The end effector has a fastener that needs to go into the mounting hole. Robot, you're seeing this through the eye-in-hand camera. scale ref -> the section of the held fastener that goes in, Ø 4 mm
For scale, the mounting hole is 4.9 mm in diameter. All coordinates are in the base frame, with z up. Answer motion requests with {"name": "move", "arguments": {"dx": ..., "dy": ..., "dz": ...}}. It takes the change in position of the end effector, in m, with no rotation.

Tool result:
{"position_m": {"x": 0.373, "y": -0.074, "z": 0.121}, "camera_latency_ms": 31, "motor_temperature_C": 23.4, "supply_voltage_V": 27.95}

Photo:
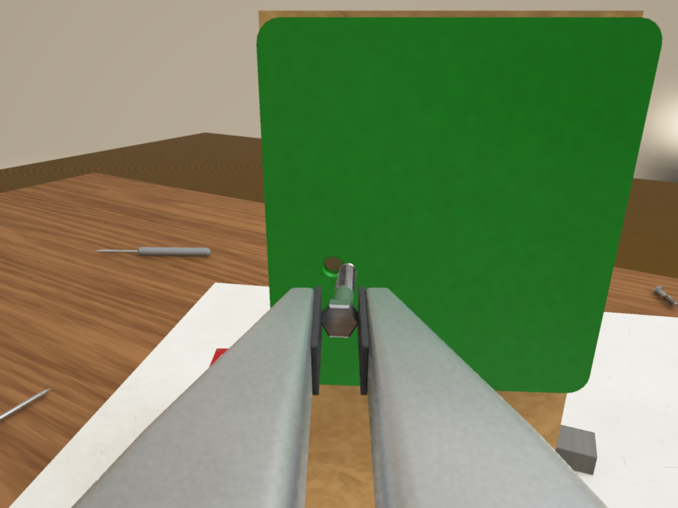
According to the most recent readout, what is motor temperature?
23.4 C
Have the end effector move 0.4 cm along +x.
{"name": "move", "arguments": {"dx": 0.004, "dy": 0.000, "dz": 0.000}}
